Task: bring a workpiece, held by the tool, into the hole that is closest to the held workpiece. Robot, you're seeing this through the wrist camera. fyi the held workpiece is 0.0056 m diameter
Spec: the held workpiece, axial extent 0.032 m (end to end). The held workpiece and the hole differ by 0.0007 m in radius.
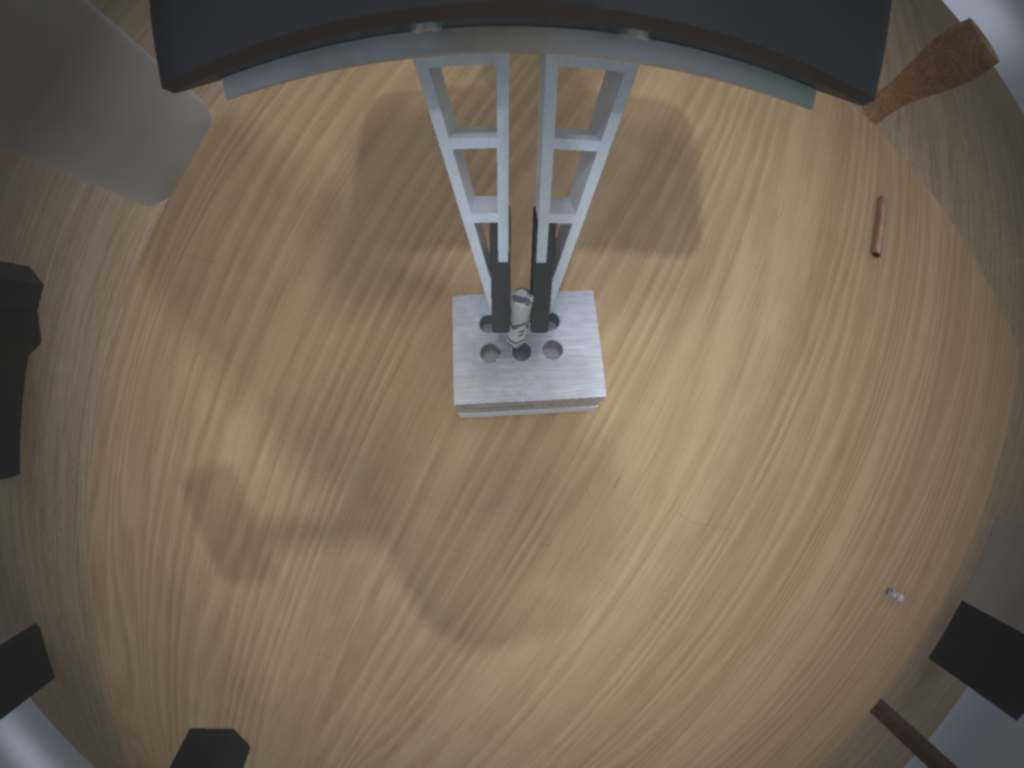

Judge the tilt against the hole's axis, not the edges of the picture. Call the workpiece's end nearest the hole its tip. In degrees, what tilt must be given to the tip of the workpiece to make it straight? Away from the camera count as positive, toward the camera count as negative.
+1.7°
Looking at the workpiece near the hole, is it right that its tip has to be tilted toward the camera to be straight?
No
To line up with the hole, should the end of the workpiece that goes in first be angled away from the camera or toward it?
away
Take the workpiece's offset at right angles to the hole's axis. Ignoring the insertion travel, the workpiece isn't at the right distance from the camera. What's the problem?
It's too far from the camera.
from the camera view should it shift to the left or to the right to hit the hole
to the right
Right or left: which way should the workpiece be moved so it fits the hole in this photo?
right
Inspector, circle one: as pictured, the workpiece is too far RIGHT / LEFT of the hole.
Left
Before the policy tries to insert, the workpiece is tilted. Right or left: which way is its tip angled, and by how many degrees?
Left, 2.1 degrees
